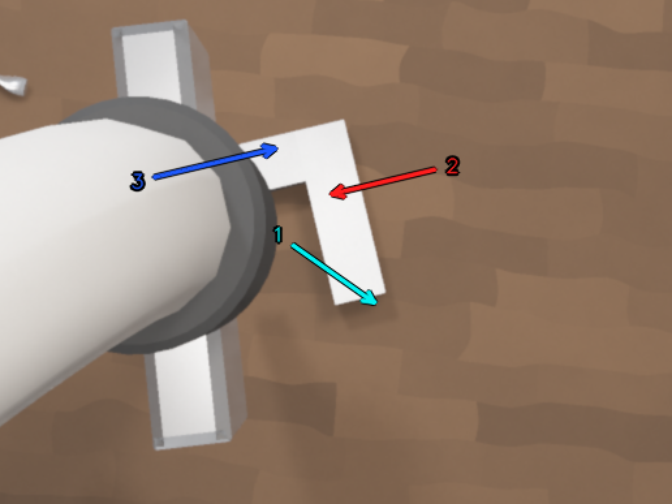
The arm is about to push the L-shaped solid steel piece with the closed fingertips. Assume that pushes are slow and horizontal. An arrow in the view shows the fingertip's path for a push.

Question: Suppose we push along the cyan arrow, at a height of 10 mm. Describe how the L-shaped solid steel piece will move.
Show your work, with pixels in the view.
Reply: The push goes from (293, 245) to (374, 302).
In the view, it goes mostly right.
The center of mass is at (320, 199).
The push's line passes below the center of mass.
Pushing right, below the center of mass, turns it counterclockwise.
Answer: It slides, and turns counterclockwise by about 20° (seen from above).
